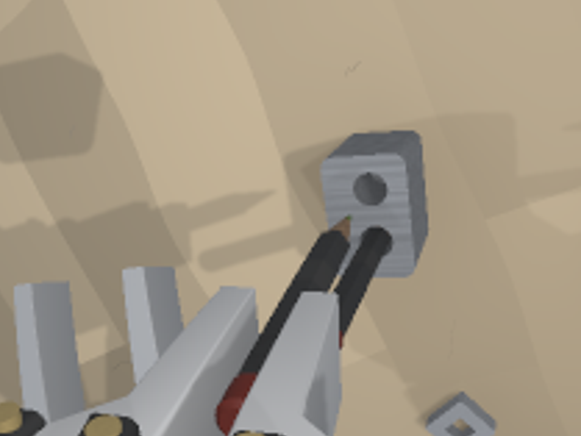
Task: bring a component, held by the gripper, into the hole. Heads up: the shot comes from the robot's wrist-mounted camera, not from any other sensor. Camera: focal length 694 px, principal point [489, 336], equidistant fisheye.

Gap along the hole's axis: 24.3 mm
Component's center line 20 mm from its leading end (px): [332, 247]
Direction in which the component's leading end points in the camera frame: [0.01, -0.50, 0.87]
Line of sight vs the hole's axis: 22°
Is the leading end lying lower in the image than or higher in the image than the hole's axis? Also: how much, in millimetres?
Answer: 0.8 mm higher
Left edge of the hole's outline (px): [353, 189]
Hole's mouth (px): [370, 189]
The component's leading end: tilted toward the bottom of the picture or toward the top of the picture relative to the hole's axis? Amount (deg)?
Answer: 0°
